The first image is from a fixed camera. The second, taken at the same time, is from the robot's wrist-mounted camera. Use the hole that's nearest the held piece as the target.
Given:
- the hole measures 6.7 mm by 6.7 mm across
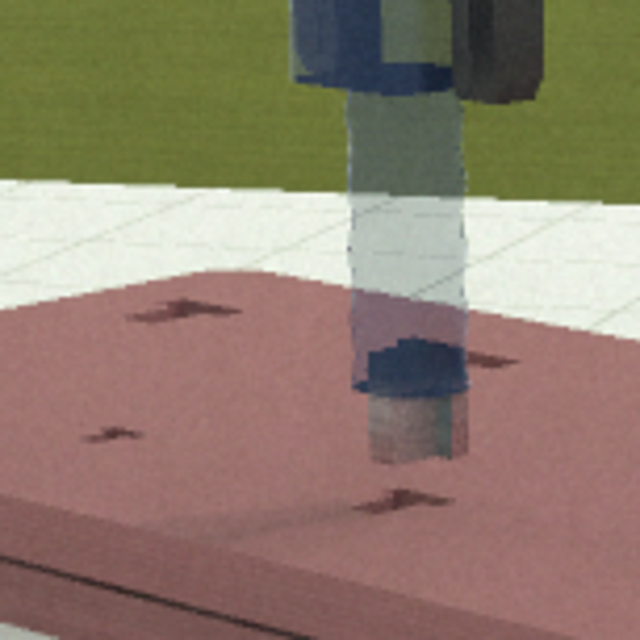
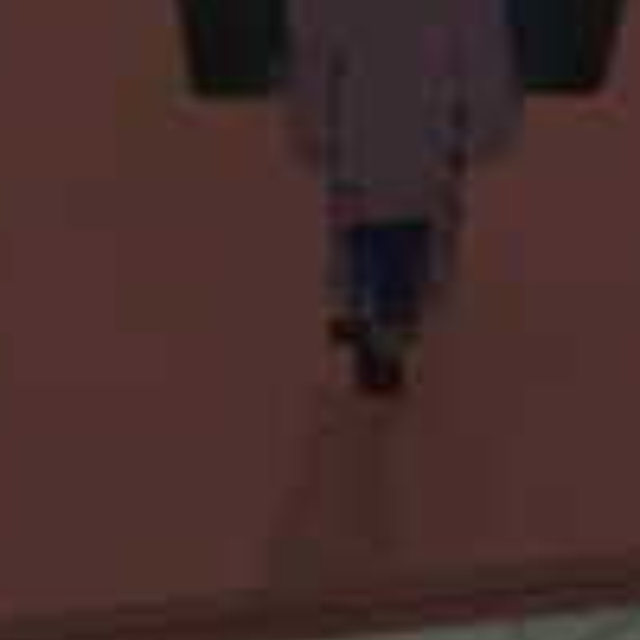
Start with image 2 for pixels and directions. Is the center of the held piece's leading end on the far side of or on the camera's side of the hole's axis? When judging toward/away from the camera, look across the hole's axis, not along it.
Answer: Far side
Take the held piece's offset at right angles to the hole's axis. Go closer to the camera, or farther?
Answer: Closer.
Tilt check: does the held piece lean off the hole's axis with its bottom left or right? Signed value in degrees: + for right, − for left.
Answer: 0
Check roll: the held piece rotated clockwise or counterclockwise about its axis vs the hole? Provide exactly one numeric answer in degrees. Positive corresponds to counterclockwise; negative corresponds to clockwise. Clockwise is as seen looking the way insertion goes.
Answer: -1
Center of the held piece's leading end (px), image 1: (412, 457)
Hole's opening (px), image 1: (397, 503)
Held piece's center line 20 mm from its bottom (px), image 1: (406, 198)
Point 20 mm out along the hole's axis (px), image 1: (391, 244)
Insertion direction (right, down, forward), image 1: [0.01, 1.00, 0.09]
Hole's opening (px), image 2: (377, 355)
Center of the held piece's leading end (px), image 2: (389, 319)
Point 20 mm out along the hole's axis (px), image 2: (382, 207)
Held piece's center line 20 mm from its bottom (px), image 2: (395, 165)
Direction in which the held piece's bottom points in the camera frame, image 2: [0.00, 0.40, 0.92]
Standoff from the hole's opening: 3.6 mm
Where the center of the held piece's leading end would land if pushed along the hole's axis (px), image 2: (388, 343)
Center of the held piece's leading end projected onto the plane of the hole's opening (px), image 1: (413, 502)
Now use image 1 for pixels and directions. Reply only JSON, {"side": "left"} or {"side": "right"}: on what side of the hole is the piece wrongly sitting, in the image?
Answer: {"side": "right"}
